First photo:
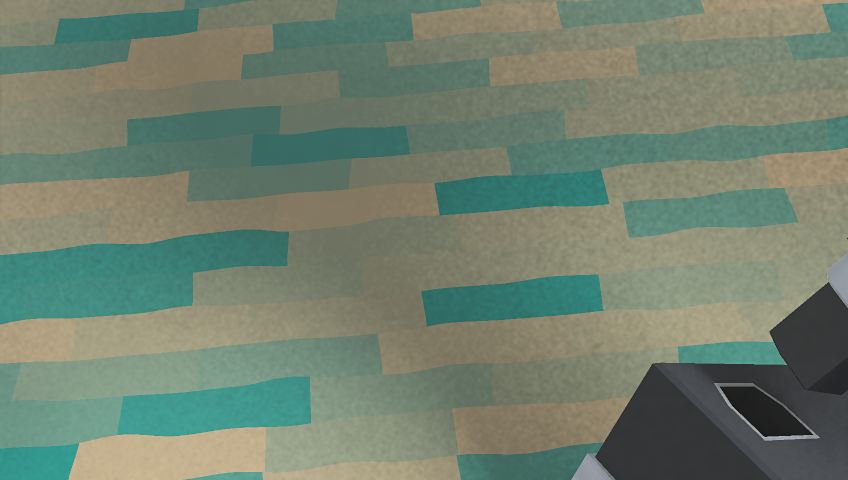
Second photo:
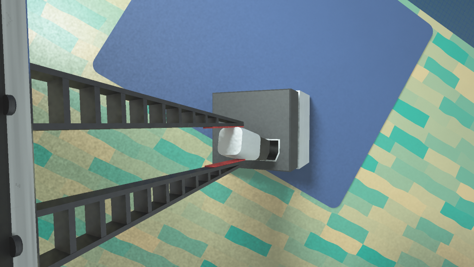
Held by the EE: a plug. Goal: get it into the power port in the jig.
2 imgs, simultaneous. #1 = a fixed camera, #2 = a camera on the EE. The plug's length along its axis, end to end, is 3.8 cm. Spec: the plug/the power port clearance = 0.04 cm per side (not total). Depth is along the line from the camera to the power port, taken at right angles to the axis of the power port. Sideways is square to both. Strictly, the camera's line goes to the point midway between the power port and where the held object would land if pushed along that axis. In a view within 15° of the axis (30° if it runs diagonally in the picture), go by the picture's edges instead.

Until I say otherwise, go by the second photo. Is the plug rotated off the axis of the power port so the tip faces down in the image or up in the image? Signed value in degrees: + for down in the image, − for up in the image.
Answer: 15.6
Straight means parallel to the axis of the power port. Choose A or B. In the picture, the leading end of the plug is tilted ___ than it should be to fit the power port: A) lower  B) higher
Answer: A
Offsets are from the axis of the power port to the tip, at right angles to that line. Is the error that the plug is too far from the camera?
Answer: Yes
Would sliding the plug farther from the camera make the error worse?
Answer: Yes
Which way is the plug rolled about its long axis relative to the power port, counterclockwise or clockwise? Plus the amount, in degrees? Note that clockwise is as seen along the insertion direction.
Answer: Counterclockwise, 3.0 degrees
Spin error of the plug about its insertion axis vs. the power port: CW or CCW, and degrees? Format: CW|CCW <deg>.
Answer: CCW 3.0
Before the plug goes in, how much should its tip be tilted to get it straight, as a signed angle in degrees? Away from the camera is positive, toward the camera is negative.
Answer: +4.7°
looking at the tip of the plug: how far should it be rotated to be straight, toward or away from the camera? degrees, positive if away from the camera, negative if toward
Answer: +4.7°
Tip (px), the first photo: [801, 363]
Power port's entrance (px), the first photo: [762, 410]
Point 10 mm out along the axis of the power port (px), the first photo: [789, 369]
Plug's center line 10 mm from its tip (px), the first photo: [842, 331]
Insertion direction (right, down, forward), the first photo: [-0.43, 0.82, 0.38]
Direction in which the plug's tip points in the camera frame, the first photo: [-0.64, 0.64, 0.41]
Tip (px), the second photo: [259, 150]
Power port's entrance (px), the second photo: [267, 150]
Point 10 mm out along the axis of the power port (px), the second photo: [263, 151]
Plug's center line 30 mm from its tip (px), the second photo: [236, 143]
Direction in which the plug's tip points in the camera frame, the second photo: [0.55, 0.22, 0.81]
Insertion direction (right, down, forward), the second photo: [0.43, -0.02, 0.90]
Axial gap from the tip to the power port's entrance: 11.7 mm
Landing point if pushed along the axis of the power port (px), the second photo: [265, 149]
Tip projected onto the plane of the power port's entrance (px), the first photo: [769, 411]
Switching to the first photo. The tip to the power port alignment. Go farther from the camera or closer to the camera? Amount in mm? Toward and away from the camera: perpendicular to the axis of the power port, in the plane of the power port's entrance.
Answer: Closer, 1.7 mm
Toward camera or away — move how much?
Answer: 1.7 mm toward the camera.
